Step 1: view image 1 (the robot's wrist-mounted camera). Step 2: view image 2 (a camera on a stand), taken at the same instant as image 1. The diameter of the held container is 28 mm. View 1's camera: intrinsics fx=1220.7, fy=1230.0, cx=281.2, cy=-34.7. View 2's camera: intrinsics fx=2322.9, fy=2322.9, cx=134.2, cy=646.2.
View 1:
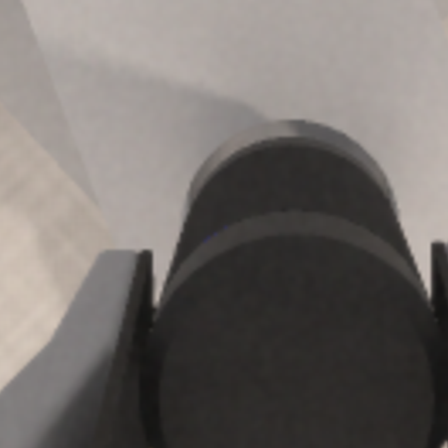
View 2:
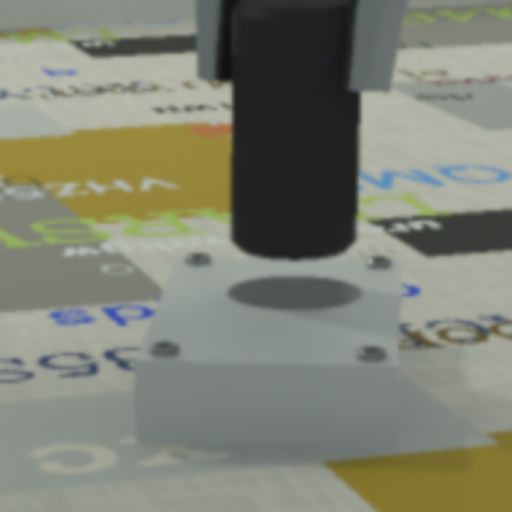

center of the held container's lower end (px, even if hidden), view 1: (291, 240)
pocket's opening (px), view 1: (290, 229)
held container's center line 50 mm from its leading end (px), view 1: (295, 385)
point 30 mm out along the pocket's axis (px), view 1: (292, 294)
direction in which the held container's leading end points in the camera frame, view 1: [0.00, -0.03, 1.00]
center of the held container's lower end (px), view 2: (293, 247)
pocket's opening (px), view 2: (294, 292)
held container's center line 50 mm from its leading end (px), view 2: (297, 16)
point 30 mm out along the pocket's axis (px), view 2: (297, 158)
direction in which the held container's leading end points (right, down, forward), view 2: [0.01, 0.92, 0.40]
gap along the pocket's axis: 10 mm
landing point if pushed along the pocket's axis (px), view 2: (292, 293)
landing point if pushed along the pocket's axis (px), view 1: (290, 221)
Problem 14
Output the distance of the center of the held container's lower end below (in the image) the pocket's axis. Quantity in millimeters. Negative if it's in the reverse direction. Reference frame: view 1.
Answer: -1
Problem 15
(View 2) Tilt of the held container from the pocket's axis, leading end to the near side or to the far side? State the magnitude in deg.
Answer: 0°
